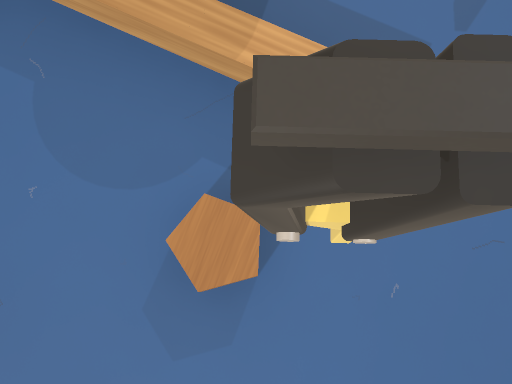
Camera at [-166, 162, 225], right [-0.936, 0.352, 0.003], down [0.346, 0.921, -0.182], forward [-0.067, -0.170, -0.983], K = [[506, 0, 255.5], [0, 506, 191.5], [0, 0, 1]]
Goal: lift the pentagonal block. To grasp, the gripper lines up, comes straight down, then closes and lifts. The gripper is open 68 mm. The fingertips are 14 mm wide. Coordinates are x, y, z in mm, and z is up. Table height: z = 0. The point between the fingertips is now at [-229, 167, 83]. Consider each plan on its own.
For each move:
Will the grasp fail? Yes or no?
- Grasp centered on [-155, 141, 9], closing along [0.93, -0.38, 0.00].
No
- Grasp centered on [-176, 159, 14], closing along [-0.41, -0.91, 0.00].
Yes
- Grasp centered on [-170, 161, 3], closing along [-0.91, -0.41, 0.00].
Yes
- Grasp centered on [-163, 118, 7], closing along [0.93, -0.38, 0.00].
Yes
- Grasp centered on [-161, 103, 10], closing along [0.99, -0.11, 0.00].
Yes
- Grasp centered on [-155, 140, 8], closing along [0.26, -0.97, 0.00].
No
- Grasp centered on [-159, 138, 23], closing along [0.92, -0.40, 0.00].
Yes
